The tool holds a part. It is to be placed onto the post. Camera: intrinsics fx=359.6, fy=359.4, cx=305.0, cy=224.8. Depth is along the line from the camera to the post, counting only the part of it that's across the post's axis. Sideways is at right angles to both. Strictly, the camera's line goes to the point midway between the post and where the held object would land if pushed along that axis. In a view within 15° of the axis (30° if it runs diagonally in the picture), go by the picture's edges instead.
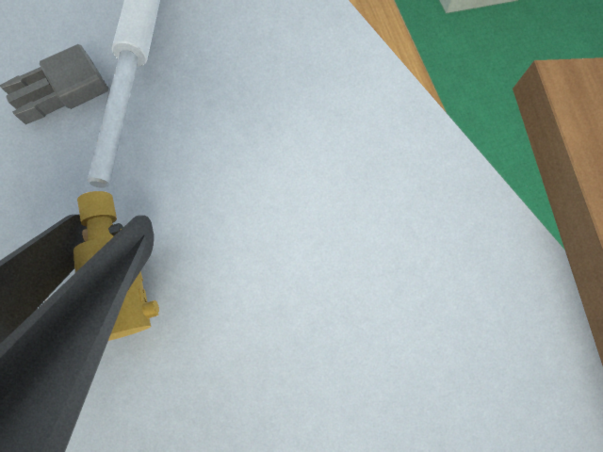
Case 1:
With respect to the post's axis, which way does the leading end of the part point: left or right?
Left

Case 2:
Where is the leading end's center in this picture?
x=95, y=197

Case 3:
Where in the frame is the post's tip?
x=97, y=184

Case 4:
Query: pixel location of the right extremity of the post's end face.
x=106, y=186

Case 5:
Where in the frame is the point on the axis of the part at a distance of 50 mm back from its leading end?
x=118, y=329

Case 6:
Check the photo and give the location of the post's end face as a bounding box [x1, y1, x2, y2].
[89, 181, 106, 187]

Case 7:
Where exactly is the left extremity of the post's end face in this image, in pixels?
x=89, y=182

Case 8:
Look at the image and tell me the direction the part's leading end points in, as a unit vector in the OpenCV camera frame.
[-0.30, -0.92, 0.24]

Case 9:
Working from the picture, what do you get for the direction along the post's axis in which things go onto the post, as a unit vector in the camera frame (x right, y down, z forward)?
[0.01, -0.94, 0.35]

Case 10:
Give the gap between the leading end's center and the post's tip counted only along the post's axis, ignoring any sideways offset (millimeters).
5 mm

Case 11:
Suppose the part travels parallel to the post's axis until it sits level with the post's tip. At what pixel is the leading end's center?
x=98, y=185
